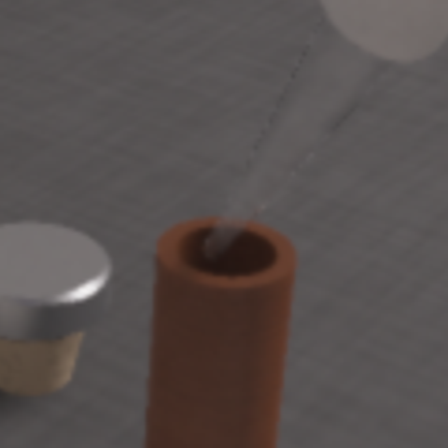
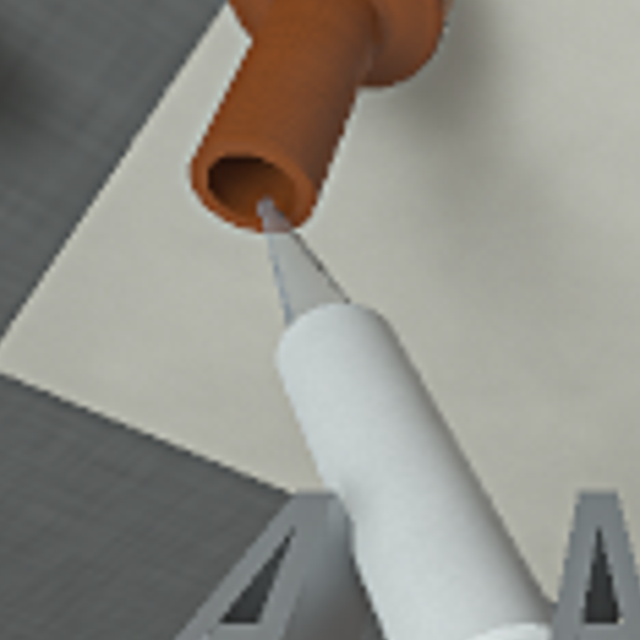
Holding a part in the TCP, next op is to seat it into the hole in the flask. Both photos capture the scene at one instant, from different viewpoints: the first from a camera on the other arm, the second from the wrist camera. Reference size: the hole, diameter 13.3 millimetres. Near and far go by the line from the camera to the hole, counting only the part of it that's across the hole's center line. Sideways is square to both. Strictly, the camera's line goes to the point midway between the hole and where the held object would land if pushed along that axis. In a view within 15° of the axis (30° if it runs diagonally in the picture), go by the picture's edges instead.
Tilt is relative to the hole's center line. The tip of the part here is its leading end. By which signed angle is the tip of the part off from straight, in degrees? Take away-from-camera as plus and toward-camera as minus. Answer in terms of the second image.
+26°
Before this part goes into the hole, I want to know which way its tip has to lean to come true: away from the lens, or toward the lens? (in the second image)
Toward the lens
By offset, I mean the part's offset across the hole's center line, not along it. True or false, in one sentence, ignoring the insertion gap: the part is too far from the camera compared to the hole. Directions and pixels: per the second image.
True, it is too far from the camera.
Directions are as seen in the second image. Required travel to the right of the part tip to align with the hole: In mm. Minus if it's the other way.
-2
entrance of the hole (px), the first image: (226, 251)
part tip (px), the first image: (210, 252)
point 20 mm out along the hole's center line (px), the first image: (238, 111)
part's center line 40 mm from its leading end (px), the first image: (341, 63)
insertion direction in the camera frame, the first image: [-0.06, 0.86, 0.50]
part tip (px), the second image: (265, 204)
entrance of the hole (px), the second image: (253, 188)
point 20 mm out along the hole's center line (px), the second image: (215, 275)
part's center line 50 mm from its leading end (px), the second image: (338, 353)
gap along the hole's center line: 1 mm
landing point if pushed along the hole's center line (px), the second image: (267, 201)
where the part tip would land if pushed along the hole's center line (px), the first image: (210, 257)
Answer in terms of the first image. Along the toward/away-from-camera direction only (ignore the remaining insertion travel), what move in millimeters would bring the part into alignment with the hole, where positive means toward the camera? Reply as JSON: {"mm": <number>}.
{"mm": -2}
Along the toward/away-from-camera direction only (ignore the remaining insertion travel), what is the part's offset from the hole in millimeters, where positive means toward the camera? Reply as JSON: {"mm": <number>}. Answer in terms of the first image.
{"mm": 2}
